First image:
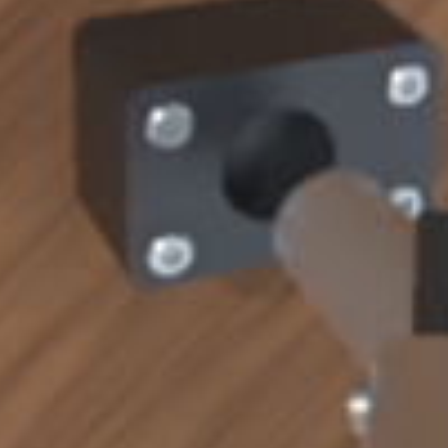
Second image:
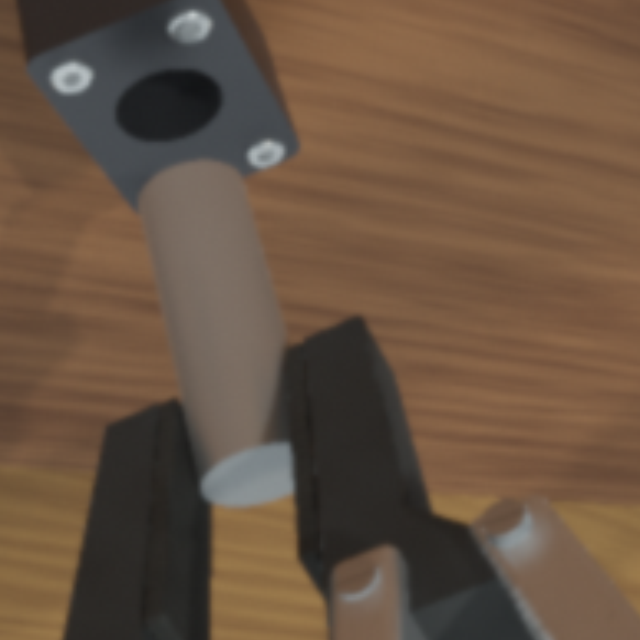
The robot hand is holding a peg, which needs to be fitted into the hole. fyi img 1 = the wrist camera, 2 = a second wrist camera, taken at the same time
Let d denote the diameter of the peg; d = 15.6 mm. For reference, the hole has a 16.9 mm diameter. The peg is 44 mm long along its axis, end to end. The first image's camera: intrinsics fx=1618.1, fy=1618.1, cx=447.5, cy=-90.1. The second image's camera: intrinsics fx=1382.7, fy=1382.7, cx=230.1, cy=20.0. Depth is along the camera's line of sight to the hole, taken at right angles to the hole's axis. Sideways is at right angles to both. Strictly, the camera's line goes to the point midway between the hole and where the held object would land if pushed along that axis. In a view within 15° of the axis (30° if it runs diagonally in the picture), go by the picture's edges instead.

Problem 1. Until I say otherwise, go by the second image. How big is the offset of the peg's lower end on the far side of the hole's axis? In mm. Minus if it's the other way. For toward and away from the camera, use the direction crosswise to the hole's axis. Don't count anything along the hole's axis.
-0.2
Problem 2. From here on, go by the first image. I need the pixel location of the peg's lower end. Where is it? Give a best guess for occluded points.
(330, 225)
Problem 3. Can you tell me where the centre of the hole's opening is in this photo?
(279, 165)
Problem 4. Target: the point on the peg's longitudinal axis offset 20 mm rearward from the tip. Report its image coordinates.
(400, 304)
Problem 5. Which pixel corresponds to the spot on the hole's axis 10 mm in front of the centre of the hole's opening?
(308, 198)
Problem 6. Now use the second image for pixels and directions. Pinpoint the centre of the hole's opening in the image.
(169, 106)
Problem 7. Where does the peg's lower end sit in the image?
(191, 195)
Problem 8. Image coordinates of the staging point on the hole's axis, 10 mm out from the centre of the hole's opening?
(181, 156)
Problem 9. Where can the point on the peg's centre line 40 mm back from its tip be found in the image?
(255, 447)
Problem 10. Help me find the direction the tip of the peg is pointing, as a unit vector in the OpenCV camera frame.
[-0.22, -0.70, 0.68]
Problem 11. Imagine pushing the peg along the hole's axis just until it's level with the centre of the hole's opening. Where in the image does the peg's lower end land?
(168, 105)
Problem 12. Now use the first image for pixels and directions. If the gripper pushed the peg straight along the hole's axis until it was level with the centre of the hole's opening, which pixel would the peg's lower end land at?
(278, 165)
